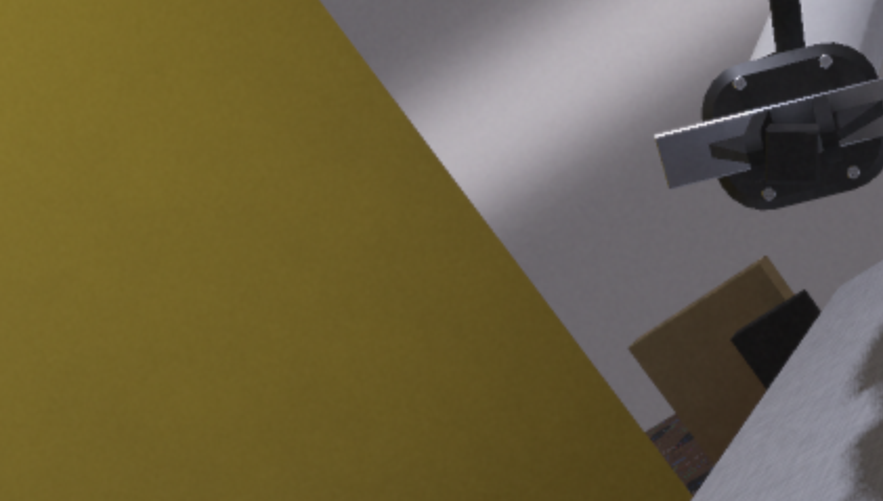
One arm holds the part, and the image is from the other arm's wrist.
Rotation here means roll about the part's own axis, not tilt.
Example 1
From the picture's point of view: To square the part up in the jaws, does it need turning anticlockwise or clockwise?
Anticlockwise
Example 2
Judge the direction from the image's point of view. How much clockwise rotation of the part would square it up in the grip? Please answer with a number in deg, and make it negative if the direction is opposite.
-15
